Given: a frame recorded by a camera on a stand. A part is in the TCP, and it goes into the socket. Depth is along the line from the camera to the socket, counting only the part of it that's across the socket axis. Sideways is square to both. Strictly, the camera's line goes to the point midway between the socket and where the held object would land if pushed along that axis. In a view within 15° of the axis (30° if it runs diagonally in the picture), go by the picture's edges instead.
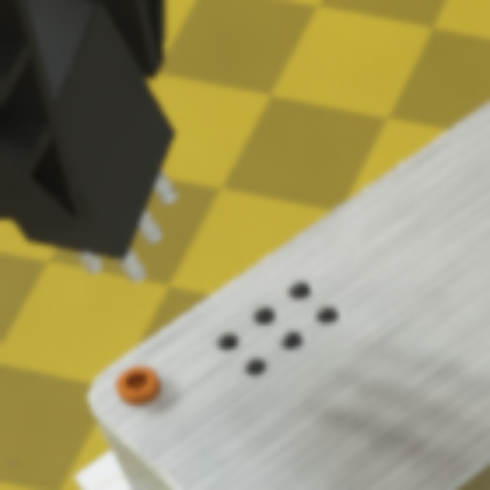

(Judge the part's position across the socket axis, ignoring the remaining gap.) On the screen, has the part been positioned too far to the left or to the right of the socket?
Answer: It has been positioned too far to the left.
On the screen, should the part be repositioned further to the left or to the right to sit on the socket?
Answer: It should be repositioned further to the right.
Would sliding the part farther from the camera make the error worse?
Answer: Yes
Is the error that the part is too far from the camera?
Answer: Yes
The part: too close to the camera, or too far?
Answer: Too far
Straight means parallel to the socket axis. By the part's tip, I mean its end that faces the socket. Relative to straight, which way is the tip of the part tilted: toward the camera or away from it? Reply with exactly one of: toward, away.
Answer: away
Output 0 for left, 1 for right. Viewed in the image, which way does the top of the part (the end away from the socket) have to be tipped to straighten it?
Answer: 1
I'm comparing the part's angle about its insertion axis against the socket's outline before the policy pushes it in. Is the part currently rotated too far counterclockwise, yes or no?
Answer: Yes.
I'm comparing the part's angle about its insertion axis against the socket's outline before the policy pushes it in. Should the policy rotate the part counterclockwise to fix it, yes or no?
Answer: No.
